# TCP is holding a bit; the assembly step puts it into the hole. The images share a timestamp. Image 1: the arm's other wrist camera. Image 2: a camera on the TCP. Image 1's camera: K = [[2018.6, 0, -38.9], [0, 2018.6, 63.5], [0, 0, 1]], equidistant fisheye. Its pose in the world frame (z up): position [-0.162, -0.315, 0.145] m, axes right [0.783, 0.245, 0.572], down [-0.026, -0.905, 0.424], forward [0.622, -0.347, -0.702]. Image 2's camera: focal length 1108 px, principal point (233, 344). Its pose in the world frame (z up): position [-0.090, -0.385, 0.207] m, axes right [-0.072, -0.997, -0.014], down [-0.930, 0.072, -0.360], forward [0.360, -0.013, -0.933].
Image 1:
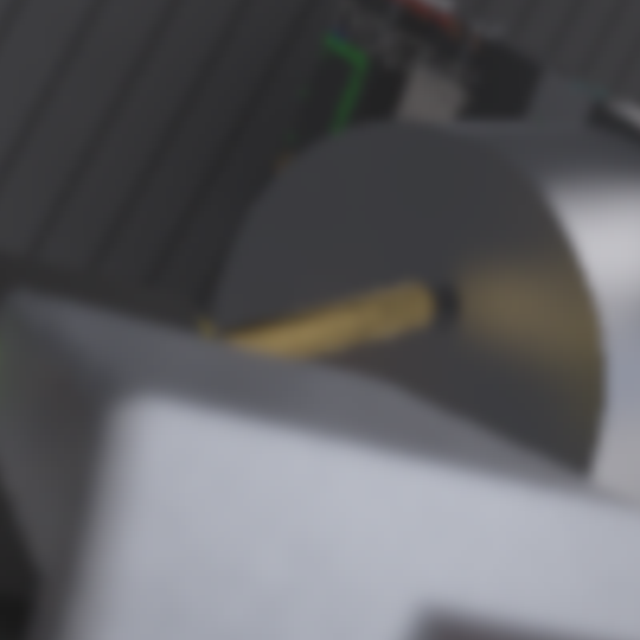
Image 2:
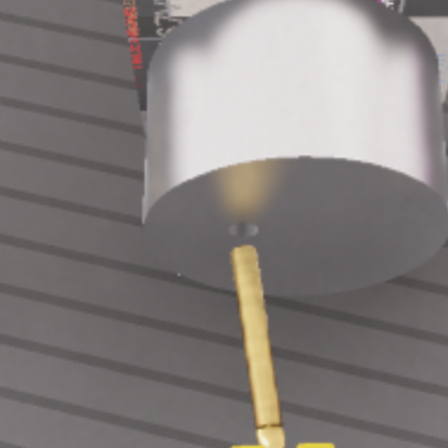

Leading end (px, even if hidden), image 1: (418, 304)
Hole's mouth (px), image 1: (440, 305)
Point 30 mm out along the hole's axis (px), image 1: (234, 322)
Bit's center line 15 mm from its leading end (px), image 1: (312, 331)
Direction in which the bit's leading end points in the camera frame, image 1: [0.79, -0.08, 0.60]
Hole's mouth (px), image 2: (243, 230)
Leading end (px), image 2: (242, 250)
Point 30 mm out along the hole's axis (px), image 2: (244, 406)
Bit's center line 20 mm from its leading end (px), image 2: (260, 365)
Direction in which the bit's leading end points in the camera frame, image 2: [-0.13, -0.92, 0.36]
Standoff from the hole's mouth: 0.003 m
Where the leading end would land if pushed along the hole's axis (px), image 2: (242, 230)
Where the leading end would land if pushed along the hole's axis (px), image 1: (439, 302)
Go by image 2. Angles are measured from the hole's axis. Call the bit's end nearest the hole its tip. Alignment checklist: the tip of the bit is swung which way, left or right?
left
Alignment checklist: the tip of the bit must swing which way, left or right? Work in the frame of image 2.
right
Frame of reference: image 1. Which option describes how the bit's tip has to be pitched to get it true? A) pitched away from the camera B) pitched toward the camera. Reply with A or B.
A
